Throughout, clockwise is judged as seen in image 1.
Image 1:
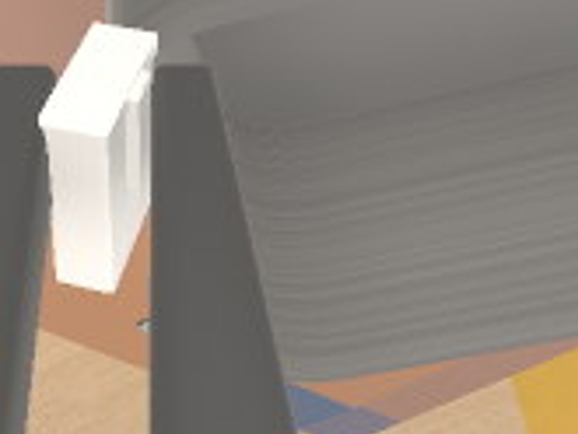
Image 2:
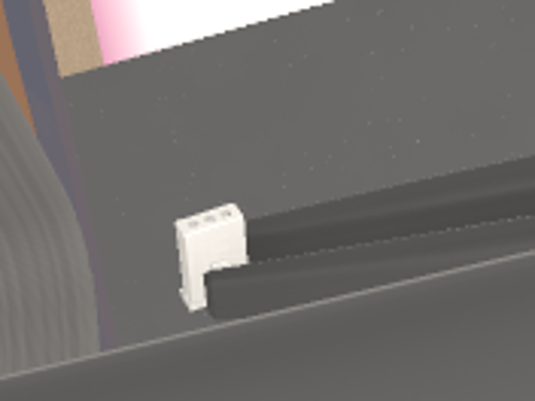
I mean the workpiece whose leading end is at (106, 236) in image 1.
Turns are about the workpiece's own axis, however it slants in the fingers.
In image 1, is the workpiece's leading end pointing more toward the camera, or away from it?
away

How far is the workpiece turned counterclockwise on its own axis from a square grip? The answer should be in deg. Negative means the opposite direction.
-16
